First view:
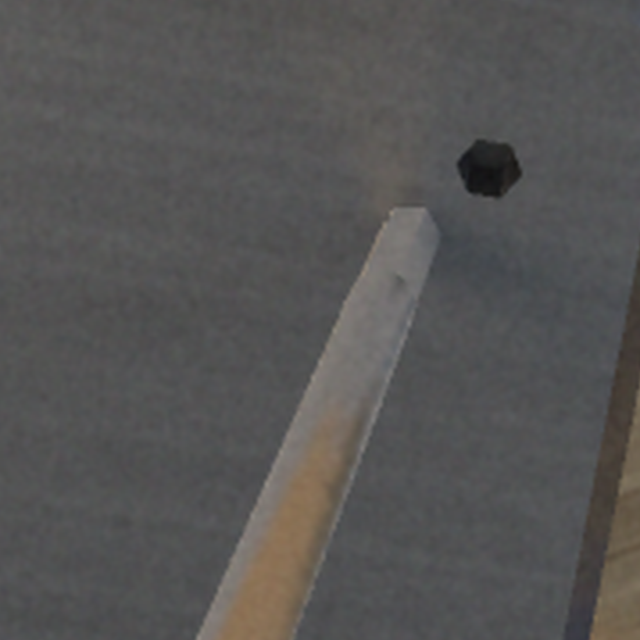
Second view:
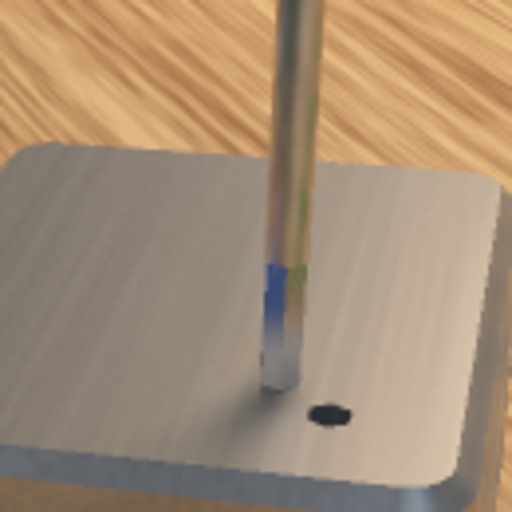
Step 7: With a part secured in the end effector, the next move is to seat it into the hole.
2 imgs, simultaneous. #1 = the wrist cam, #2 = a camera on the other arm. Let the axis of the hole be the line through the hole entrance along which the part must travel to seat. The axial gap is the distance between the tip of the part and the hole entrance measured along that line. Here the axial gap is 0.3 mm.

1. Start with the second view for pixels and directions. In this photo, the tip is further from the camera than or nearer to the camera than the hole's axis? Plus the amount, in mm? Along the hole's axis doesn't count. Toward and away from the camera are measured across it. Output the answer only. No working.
4.1 mm further
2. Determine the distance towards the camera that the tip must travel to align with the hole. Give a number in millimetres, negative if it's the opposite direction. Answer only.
+4.1
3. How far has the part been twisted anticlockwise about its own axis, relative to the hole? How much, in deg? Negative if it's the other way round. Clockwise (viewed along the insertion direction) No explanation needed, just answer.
+10
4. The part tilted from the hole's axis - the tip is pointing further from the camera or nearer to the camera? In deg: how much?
5° nearer
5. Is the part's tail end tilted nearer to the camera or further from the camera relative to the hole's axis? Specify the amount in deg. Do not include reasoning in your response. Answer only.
5° further
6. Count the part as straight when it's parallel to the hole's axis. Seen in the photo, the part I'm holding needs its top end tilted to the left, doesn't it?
Yes
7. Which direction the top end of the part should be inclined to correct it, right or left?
It should be inclined to the left.
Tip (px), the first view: (410, 232)
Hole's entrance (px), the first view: (489, 168)
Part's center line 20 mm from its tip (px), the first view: (349, 384)
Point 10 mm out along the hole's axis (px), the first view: (484, 242)
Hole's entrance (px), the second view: (329, 415)
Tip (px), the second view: (279, 383)
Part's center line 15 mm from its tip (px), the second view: (290, 194)
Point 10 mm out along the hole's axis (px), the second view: (332, 293)
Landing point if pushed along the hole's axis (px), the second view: (279, 386)
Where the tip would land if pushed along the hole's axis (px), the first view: (411, 230)
